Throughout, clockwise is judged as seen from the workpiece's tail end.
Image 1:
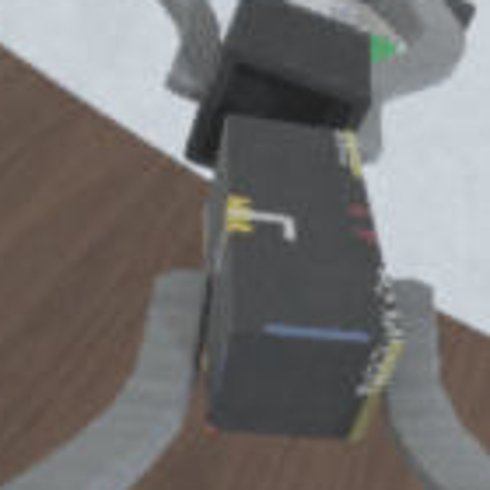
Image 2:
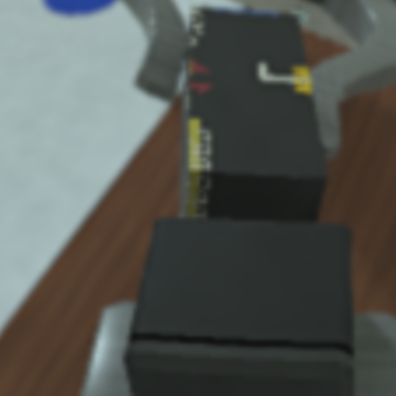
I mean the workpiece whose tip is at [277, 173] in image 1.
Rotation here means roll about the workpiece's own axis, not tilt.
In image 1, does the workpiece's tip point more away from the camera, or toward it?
away

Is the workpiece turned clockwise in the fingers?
yes

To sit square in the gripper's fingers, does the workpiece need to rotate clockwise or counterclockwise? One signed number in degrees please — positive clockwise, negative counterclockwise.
-14
